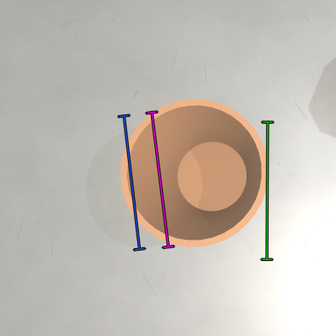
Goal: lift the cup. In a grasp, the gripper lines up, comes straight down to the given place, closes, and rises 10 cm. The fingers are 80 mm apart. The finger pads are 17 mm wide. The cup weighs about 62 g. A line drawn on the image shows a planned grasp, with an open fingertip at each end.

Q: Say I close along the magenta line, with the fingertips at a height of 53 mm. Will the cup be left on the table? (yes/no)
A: no
